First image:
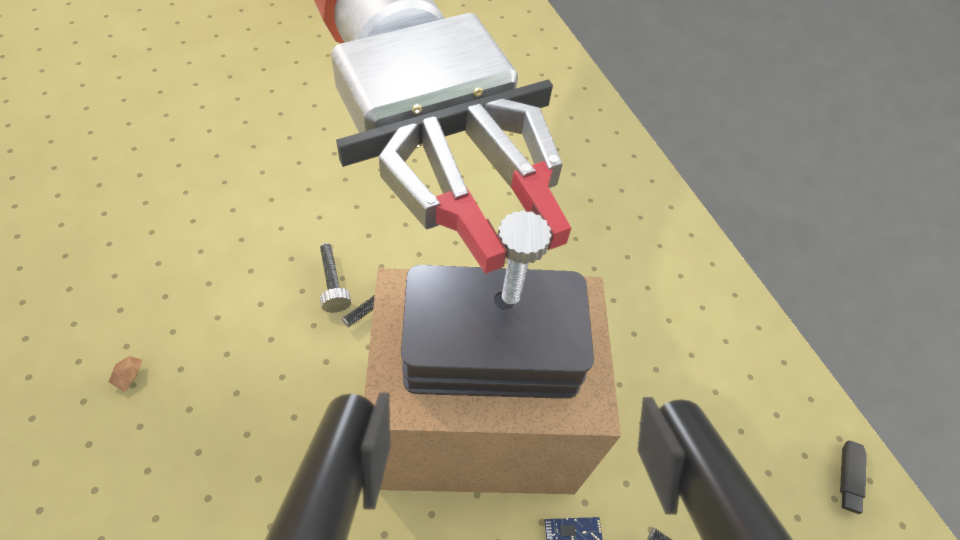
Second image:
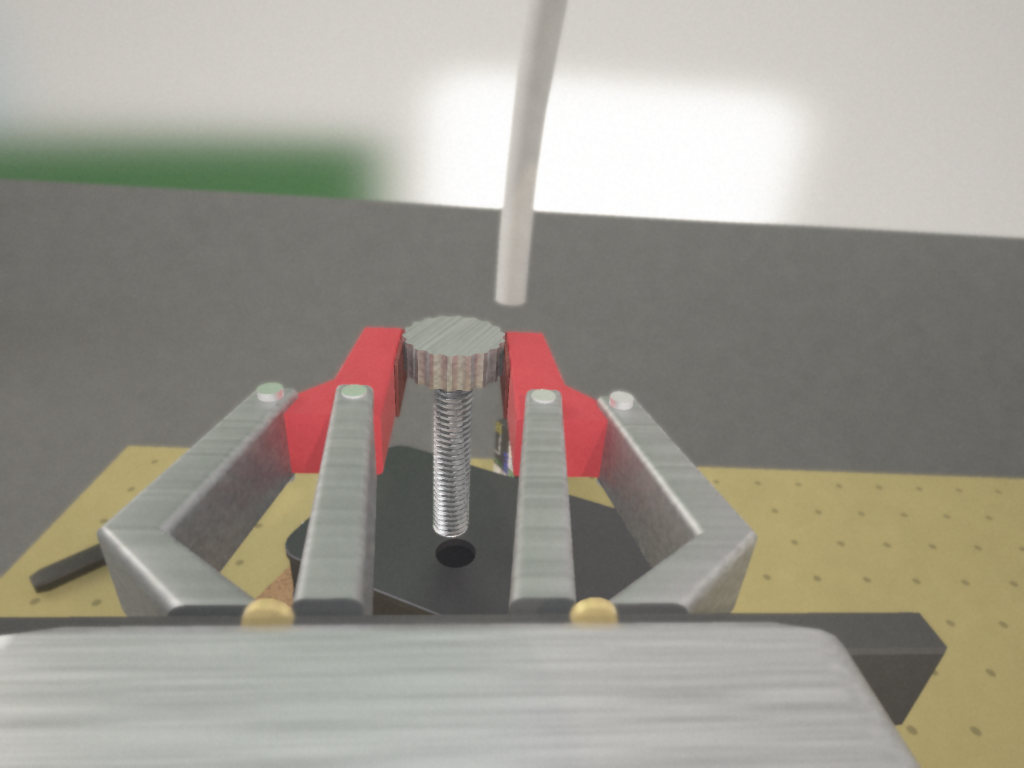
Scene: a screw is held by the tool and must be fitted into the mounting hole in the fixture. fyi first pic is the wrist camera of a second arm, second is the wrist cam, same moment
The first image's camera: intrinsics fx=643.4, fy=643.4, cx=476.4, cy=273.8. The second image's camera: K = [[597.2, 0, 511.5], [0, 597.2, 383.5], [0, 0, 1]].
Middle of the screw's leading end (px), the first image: [510, 296]
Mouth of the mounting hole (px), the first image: [504, 300]
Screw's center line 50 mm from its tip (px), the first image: [522, 242]
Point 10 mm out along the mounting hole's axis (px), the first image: [506, 290]
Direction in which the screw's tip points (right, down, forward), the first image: [-0.06, 0.53, 0.84]
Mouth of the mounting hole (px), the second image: [455, 552]
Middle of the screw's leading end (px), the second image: [450, 526]
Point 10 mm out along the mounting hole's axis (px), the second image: [456, 525]
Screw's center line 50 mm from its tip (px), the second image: [453, 367]
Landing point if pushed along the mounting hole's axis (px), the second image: [450, 545]
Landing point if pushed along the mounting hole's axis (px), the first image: [509, 303]
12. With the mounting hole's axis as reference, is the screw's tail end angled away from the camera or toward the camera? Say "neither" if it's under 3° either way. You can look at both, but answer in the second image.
neither
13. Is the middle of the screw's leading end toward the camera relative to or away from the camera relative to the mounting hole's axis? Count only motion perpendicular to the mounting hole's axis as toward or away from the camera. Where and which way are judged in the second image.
Away
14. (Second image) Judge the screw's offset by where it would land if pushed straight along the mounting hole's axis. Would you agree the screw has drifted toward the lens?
No
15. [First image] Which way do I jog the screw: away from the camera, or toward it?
away
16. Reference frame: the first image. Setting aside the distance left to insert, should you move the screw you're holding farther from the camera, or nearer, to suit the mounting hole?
Farther
